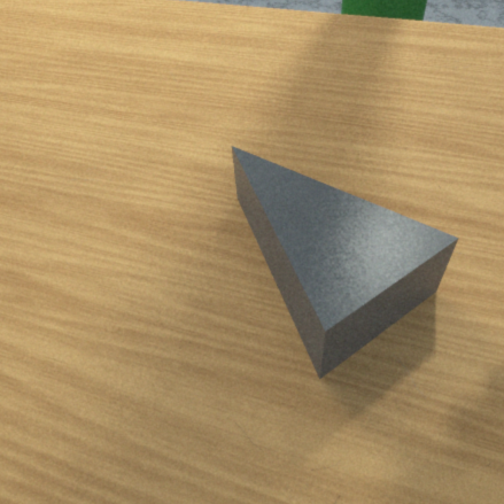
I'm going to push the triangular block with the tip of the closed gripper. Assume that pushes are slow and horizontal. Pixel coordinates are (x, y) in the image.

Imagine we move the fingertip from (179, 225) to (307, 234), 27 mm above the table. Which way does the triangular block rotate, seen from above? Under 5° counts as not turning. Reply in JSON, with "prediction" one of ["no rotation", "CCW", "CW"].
{"prediction": "no rotation"}
